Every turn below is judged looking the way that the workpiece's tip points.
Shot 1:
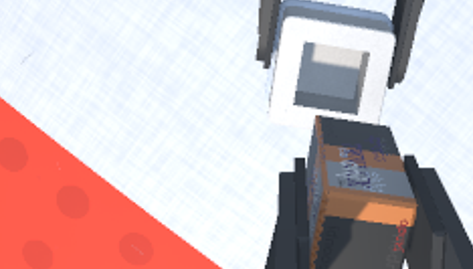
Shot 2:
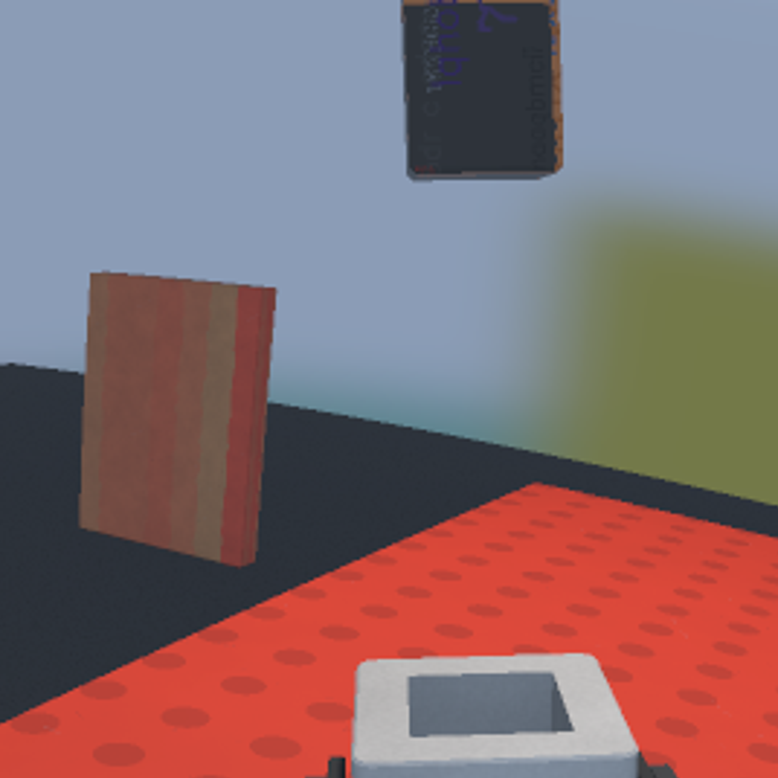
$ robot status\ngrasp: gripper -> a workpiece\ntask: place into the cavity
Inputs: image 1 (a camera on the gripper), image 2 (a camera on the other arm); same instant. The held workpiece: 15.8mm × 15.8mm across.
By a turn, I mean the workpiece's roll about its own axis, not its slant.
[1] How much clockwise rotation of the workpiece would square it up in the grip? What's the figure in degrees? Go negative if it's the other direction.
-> -11
